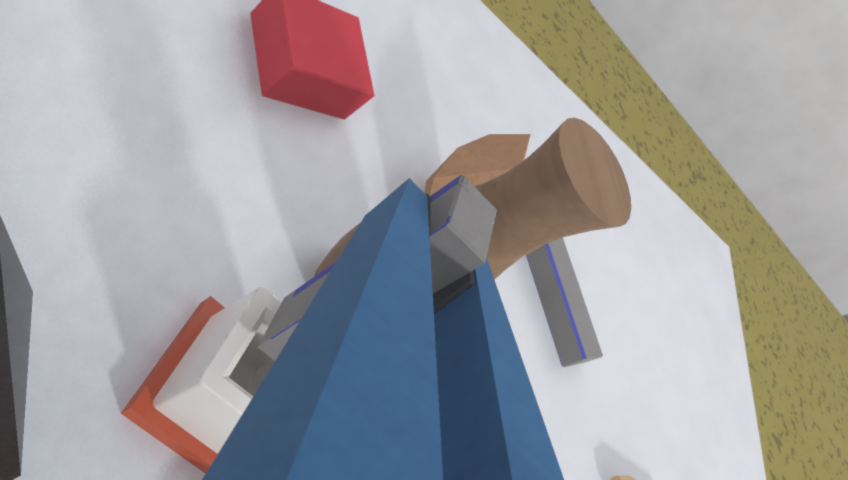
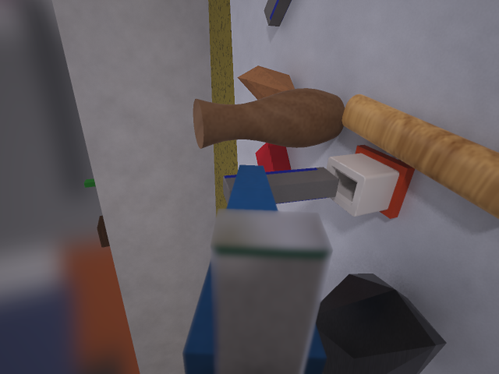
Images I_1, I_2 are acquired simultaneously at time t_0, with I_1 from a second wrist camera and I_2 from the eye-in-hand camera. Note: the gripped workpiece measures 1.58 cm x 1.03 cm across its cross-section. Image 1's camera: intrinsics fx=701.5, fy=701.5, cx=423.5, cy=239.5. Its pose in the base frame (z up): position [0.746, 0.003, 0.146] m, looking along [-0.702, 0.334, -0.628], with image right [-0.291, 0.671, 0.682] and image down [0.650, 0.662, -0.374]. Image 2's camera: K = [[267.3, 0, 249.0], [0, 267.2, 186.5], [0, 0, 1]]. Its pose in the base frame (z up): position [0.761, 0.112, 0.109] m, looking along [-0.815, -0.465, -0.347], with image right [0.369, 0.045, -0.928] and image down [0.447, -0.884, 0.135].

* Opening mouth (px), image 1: (270, 360)
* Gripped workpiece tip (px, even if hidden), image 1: (287, 336)
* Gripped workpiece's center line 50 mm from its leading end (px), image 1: (447, 233)
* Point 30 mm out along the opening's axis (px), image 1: (354, 319)
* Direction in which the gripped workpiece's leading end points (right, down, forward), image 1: [-0.70, 0.46, 0.55]
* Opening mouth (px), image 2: (340, 185)
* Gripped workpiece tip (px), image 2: (330, 181)
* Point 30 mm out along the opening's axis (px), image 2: (290, 193)
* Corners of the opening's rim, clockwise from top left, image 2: (333, 169), (354, 183), (349, 202), (329, 187)
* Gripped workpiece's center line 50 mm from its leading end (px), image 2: (239, 190)
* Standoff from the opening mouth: 2.2 mm
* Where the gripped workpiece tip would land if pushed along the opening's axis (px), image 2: (333, 180)
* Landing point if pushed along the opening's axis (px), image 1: (281, 339)
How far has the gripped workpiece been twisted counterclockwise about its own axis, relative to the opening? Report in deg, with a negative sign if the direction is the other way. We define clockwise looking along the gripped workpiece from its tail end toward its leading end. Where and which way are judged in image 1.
0.2
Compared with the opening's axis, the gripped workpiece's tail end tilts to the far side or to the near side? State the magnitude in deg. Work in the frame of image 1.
Far side, 5.3°
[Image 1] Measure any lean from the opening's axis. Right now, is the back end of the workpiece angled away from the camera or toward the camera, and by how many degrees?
Away from the camera, 5.3 degrees
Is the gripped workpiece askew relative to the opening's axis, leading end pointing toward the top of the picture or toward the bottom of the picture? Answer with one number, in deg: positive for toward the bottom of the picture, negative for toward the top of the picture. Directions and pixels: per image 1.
4.0
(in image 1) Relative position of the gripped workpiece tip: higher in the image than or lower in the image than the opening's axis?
Higher
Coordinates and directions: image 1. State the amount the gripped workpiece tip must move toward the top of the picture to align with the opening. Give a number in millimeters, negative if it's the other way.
-3.1
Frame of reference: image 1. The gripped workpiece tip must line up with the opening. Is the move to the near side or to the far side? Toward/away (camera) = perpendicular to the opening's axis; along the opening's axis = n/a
Near side
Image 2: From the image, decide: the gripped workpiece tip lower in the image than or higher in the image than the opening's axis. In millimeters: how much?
Higher, 3.1 mm
